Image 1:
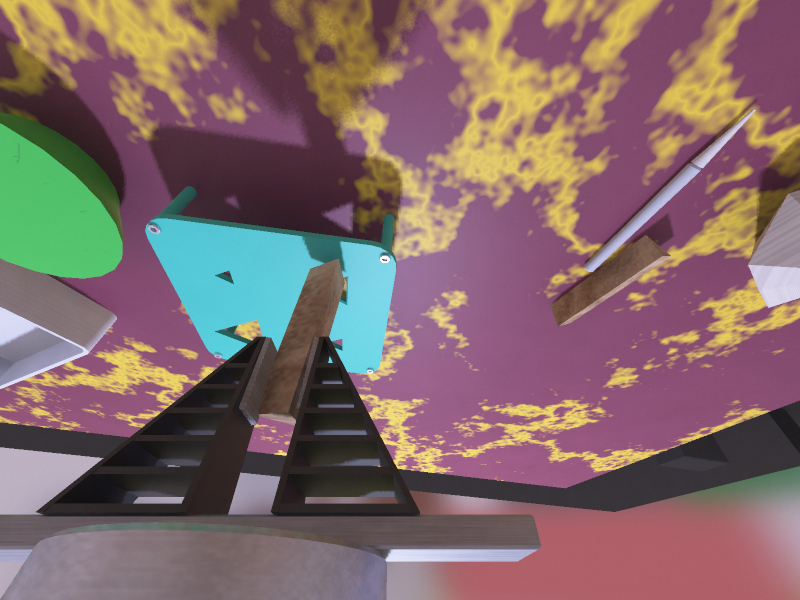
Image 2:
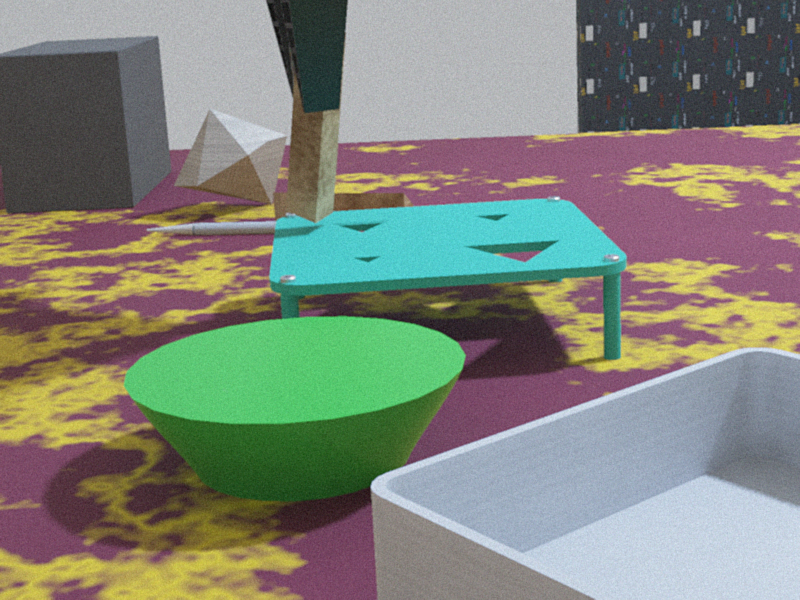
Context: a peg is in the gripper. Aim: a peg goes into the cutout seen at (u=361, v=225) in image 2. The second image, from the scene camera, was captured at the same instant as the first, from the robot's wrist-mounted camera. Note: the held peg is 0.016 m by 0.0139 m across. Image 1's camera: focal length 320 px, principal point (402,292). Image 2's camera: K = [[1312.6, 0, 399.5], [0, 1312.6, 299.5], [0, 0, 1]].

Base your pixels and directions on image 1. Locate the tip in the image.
(331,270)
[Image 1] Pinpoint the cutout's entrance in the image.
(335,289)
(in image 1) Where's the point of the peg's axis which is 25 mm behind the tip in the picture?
(314,320)
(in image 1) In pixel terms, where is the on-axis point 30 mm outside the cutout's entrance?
(322,342)
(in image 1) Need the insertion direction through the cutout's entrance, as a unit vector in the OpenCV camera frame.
[0.03, -0.72, 0.69]
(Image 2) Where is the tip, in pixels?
(311,215)
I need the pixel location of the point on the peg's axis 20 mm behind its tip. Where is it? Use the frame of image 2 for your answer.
(315,157)
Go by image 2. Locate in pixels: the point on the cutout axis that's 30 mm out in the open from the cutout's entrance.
(355,136)
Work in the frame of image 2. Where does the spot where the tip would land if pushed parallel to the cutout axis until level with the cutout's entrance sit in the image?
(312,228)
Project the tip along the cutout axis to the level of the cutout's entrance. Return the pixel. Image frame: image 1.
(333,263)
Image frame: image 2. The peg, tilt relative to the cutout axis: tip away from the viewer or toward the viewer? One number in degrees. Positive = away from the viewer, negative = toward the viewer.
4
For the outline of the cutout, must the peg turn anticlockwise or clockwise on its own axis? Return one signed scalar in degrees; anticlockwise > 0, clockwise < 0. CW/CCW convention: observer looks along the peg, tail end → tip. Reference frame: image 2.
-8
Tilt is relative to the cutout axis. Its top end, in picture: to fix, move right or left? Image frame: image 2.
left
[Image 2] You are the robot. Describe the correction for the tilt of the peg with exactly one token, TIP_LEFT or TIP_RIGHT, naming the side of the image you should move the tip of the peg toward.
TIP_RIGHT
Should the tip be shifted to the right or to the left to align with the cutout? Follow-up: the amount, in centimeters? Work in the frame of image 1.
0.39 cm right
